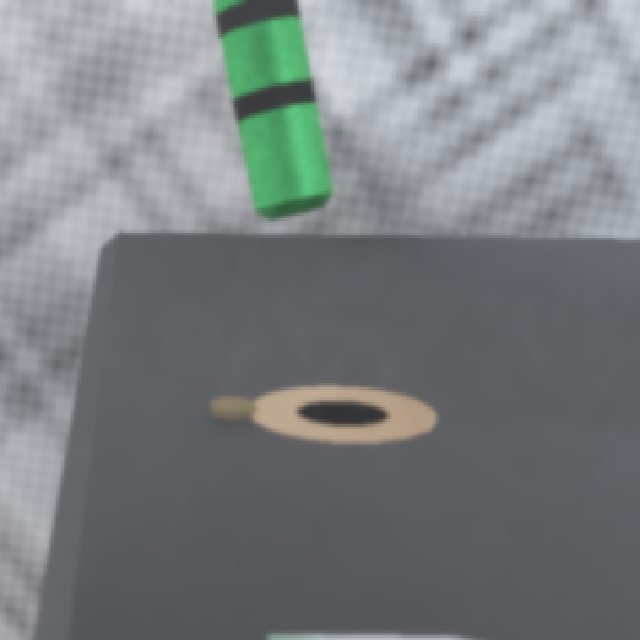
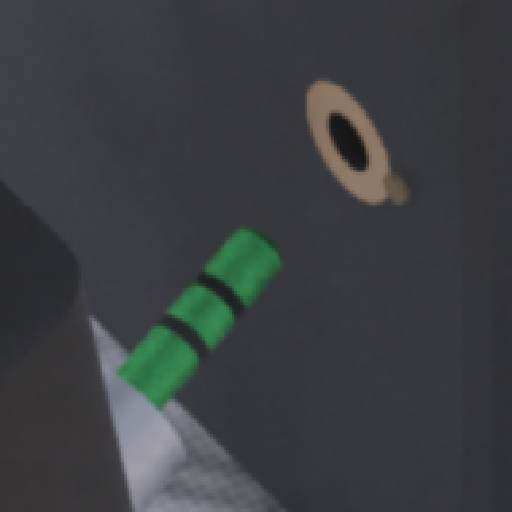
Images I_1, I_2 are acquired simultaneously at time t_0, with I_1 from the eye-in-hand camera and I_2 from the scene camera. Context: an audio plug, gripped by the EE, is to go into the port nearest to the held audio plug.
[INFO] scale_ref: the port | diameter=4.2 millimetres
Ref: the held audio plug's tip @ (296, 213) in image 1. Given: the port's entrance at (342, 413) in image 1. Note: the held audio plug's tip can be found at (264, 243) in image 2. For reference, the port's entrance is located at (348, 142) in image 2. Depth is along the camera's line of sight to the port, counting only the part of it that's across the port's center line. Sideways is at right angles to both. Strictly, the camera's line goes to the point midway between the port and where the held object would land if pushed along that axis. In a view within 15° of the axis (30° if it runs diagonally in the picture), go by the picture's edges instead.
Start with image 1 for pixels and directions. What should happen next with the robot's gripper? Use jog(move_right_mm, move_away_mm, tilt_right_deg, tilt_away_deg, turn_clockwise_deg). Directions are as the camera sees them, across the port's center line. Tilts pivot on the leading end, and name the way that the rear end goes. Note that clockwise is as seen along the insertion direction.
jog(2.5, -1.4, 15, -13, 0)

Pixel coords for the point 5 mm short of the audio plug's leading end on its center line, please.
(273, 95)

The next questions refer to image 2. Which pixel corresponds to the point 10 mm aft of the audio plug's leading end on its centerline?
(163, 362)

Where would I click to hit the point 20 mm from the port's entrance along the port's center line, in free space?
(84, 286)

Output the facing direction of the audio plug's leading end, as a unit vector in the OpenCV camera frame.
[0.64, -0.66, 0.38]

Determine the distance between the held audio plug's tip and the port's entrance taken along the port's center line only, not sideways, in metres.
0.0084 m

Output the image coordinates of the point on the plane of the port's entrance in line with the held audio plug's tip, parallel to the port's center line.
(373, 183)

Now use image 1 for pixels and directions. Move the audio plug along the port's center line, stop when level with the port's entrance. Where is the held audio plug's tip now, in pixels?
(286, 402)

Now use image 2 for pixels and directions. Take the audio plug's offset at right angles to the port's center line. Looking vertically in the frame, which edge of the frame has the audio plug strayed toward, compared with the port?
The bottom edge

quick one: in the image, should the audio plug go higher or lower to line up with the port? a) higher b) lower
a
